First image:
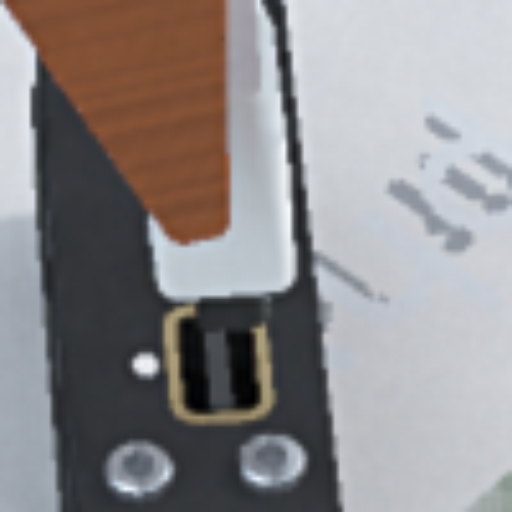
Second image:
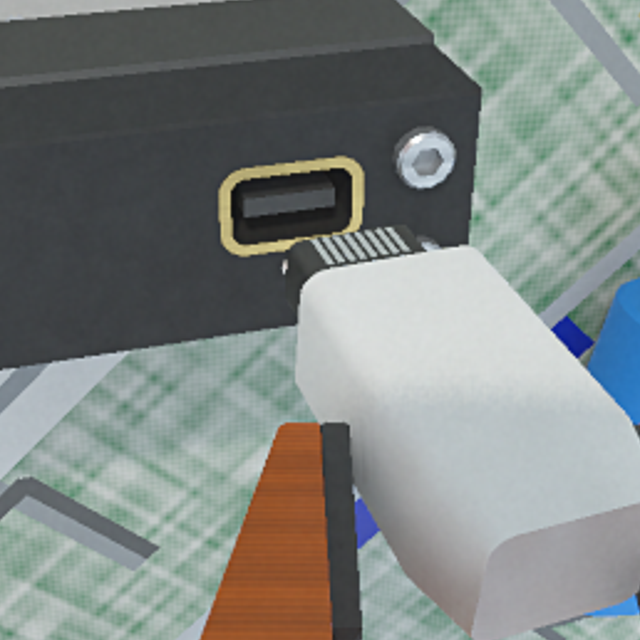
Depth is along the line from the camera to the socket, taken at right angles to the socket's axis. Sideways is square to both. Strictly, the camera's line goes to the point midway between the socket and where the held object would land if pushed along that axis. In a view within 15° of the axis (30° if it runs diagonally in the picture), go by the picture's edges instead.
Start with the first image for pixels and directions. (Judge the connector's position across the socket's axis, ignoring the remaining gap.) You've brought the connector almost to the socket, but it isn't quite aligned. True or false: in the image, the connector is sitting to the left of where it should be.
False
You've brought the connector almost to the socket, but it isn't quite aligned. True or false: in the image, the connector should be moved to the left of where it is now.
True
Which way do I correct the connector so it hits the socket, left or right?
left
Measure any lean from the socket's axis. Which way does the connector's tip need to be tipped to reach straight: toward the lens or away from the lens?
Toward the lens, by 6°.
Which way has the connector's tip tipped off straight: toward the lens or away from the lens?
Away from the lens, by 6°.
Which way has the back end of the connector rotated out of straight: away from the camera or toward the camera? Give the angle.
Toward the camera, 6°
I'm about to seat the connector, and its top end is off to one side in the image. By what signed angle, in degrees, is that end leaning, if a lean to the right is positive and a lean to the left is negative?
-4°
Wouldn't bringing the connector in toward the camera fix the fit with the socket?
No
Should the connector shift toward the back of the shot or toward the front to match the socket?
Toward the back
